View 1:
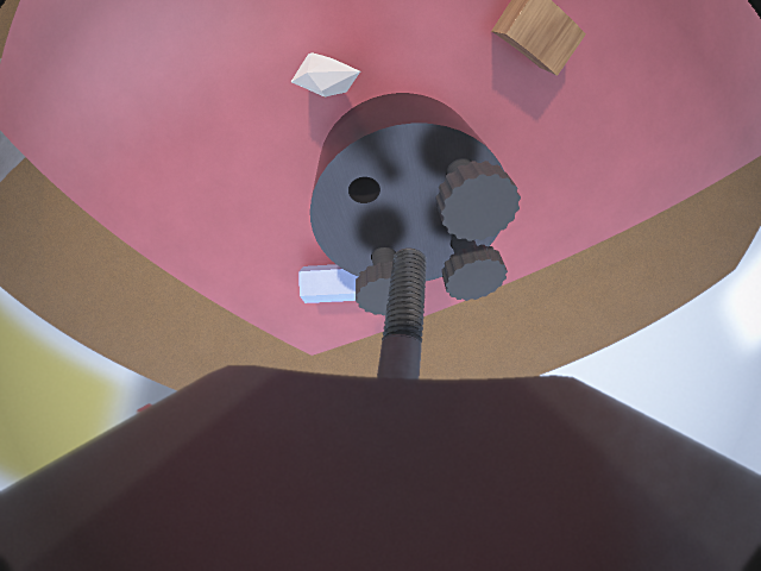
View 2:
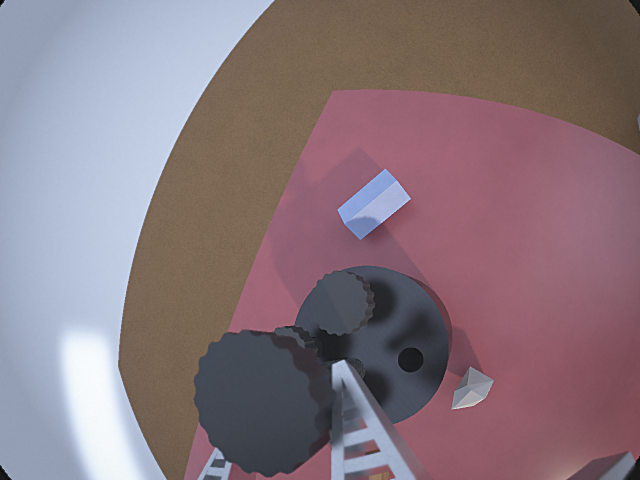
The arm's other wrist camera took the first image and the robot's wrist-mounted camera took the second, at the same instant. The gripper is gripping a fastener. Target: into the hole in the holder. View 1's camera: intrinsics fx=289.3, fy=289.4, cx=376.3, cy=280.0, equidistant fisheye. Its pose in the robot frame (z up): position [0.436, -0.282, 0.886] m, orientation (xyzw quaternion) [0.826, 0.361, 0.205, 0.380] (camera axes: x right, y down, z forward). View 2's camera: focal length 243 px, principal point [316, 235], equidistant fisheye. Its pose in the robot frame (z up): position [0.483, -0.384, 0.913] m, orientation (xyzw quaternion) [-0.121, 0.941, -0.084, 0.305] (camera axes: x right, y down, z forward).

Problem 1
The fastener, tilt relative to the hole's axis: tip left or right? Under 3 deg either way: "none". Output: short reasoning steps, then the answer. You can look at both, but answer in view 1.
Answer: Tip at [409, 258]
50 mm back along its center line: [400, 359]
If it were straight, that would be at [427, 357]
The difference has a component of 27.2 px left
At about 2.67 px/mm, that's 27.2 / 2.67 = 10.2 mm
Its rear end leans asin(10.2 / 50) = 12° that way, so its tip points right
=> Right

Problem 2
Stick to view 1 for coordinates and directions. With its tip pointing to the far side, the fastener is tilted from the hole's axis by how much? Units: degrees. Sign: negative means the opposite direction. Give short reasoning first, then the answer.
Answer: If it were straight, the fastener would be seen about 48° from end-on
It's seen about 49° from end-on
Its rear end leans 49 - 48 = 1° to the far side, so its tip points to the near side
=> -1

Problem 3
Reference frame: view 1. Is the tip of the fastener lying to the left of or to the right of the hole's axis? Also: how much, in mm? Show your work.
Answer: Tip at [409, 258], hole at [364, 190]
Gap along the axis ≈ 38.8 mm
Pushed straight in, it lands at [399, 208]
Its miss has a component of 32.7 px right
Scale that way ≈ 1.83 px/mm
Offset = 32.7 / 1.83 = 17.9 mm
=> Right, 17.9 mm

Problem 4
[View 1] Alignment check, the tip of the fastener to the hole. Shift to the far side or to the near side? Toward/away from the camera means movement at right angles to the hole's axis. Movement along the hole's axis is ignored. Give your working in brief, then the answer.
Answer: View 1: tip at [409, 258], hole at [364, 190]
View 2: tip at [351, 370], hole at [410, 359]
Let g be the gap along the axis, d the offset away from view 1's camera, and s the offset to the right in view 1
s ≈ 17.9 mm
In view 1 it looks 32.7 mm out along the axis: 0.55 g + 0.83 d - 0.09 s = 32.7
In view 2 it looks -19.2 mm across the axis (right is positive): -0.98 d - 0.22 s = -19.2
Solving: g = 38.9 mm, d = 15.6 mm
=> Near side
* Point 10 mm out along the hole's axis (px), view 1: [364, 201]
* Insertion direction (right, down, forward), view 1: [-0.06, -0.78, 0.63]
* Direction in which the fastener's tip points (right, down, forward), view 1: [0.14, -0.80, 0.59]
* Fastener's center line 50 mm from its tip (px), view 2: [310, 386]
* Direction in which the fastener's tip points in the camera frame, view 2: [0.41, 0.38, 0.83]
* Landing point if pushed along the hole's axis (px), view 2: [376, 356]

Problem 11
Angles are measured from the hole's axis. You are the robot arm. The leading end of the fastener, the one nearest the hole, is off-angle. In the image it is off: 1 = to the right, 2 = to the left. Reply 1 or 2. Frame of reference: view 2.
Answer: 2

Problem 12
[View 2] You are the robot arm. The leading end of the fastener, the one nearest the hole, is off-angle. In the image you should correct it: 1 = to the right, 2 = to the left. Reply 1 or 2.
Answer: 1
